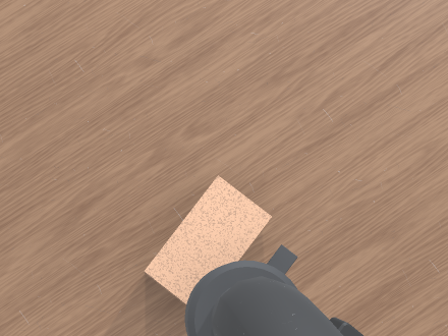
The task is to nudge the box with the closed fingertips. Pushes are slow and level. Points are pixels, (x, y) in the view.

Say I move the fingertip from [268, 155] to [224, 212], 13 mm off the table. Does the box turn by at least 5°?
No
